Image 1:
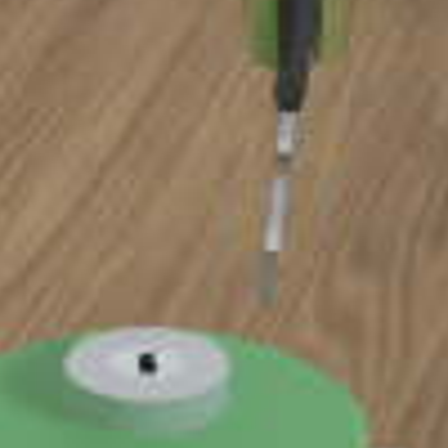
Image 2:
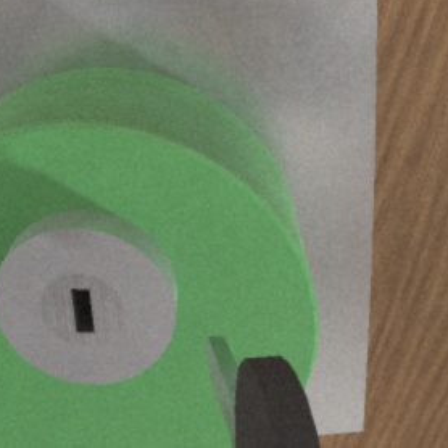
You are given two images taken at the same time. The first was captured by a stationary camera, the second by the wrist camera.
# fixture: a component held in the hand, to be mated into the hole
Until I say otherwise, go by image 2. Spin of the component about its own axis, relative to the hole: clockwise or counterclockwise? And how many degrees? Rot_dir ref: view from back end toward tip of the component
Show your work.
Across its tip, its midline runs from (206, 354) to (222, 353)
Matched to the hole, that would run from (206, 355) to (222, 353)
So it's rolled about 1° clockwise
=> clockwise, 1°
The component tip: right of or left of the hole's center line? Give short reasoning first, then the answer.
Tip at (214, 354), hole at (82, 311)
Gap along the axis ≈ 11.4 mm
Pushed straight in, it lands at (213, 313)
Its miss has a component of 130.4 px right
Scale that way ≈ 6.47 px/mm
Offset = 130.4 / 6.47 = 20.2 mm
=> right
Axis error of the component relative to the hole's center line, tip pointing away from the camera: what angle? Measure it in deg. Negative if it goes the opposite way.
17
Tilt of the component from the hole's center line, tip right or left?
left
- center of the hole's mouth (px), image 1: (147, 363)
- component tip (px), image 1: (264, 304)
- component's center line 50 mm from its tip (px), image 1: (297, 14)
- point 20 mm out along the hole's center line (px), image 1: (147, 259)
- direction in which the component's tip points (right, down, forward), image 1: [-0.10, 0.96, 0.26]
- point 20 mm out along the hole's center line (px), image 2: (62, 385)
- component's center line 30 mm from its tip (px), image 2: (246, 437)
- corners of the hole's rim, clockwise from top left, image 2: (70, 288), (89, 288), (94, 332), (76, 332)
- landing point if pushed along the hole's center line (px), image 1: (262, 362)
